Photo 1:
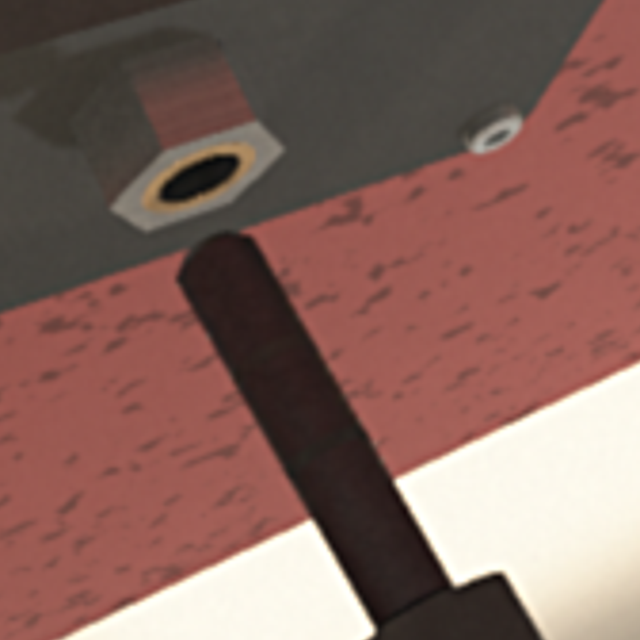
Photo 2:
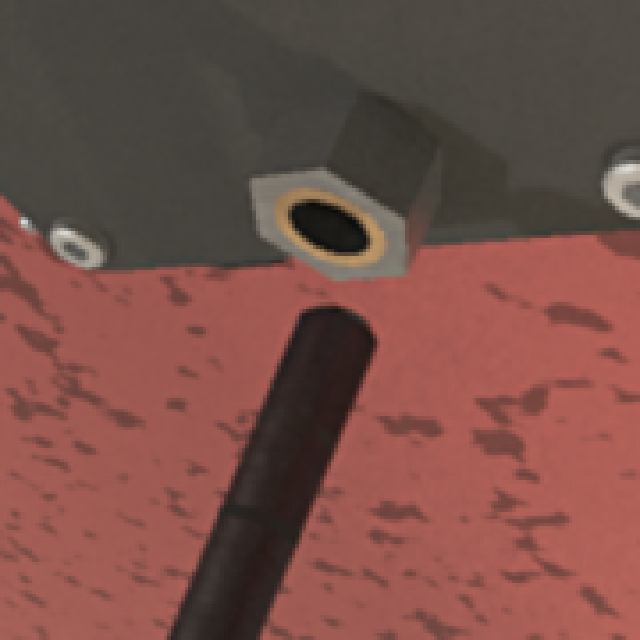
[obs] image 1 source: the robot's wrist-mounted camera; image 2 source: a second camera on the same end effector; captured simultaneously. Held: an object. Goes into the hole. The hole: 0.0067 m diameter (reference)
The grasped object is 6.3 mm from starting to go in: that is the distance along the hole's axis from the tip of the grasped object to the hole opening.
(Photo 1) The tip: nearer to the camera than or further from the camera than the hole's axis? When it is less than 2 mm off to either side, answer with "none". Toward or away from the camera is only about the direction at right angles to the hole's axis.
nearer
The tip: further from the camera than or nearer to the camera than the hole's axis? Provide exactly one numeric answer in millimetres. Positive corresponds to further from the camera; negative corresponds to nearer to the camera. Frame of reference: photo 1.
-3.4
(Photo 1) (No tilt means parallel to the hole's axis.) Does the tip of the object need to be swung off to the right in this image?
Yes.
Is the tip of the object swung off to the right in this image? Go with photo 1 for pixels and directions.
No.
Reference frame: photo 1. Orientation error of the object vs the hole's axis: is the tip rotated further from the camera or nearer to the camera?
further
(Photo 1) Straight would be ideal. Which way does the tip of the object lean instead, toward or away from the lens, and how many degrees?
Away from the lens, 4°
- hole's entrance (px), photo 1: (199, 178)
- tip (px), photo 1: (210, 250)
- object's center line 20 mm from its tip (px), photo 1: (350, 494)
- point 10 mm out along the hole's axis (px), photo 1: (260, 301)
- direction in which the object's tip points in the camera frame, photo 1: [-0.50, -0.86, 0.12]
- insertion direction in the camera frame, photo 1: [-0.45, -0.89, 0.05]
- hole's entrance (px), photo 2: (329, 228)
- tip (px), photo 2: (342, 319)
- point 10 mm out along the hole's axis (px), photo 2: (276, 342)
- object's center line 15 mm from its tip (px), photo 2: (267, 504)
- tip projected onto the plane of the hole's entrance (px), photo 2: (374, 248)
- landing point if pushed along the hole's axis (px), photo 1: (170, 171)
